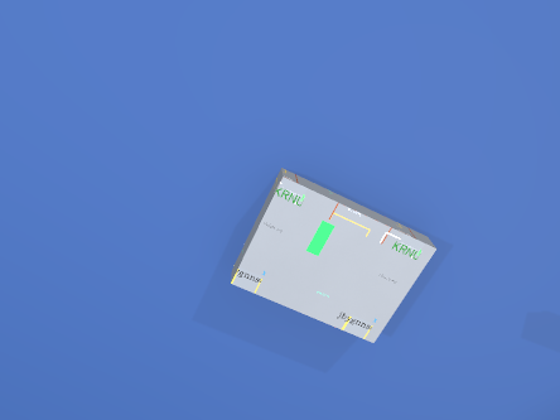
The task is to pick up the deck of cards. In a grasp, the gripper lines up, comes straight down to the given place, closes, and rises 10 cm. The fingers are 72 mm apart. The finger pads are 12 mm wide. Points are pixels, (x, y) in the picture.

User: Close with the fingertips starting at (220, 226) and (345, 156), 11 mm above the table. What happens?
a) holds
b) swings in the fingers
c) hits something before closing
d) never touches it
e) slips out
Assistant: e
